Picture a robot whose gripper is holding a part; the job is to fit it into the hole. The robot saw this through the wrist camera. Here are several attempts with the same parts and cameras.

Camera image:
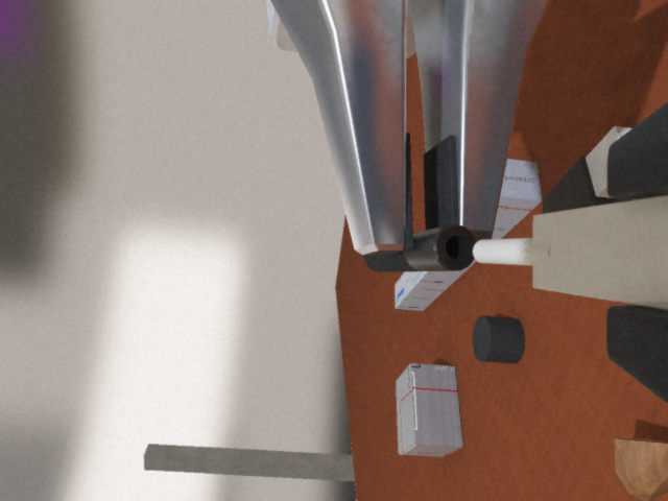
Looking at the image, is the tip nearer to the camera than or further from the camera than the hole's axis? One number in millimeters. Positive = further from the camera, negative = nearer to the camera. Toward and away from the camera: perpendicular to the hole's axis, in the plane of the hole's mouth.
0.2
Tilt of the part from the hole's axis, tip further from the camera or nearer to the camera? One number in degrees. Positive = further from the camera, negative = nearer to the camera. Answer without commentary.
-4.4
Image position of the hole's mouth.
(456, 247)

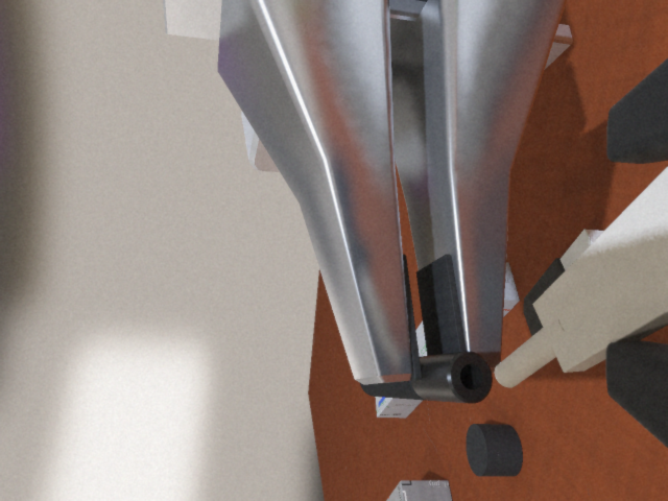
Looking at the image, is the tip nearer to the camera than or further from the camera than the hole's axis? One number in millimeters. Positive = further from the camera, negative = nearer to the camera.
1.3
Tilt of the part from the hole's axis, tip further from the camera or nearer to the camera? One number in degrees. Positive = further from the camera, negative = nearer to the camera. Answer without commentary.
2.1
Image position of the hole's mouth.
(471, 376)

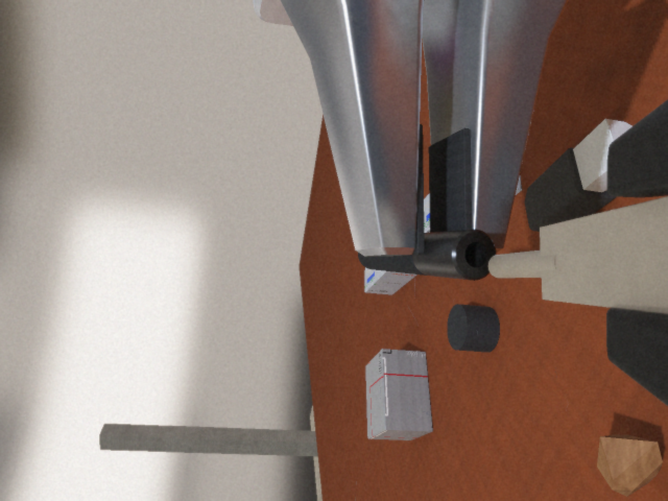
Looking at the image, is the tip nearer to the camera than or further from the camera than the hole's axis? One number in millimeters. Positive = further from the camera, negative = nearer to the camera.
3.1
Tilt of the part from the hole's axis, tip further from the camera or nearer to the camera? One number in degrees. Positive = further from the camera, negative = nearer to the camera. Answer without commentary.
6.3
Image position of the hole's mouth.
(475, 254)
